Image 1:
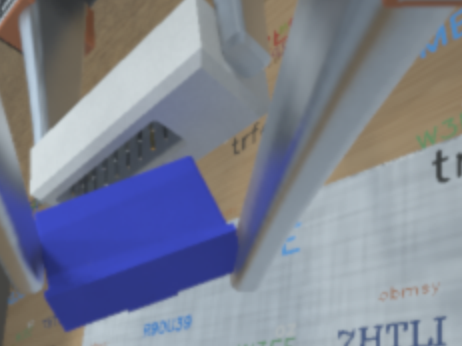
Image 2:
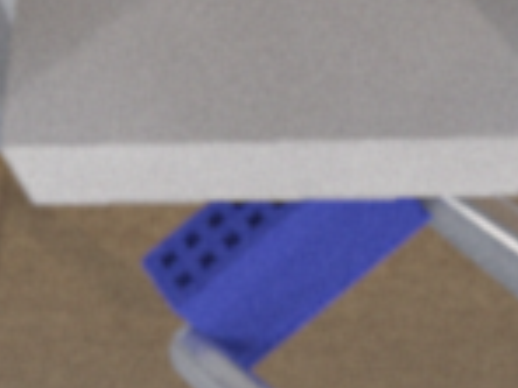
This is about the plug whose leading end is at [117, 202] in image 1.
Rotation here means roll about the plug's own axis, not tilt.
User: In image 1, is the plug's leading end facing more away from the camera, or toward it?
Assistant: Away

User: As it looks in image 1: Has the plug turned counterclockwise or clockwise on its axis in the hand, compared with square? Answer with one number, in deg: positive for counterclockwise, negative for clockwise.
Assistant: 14
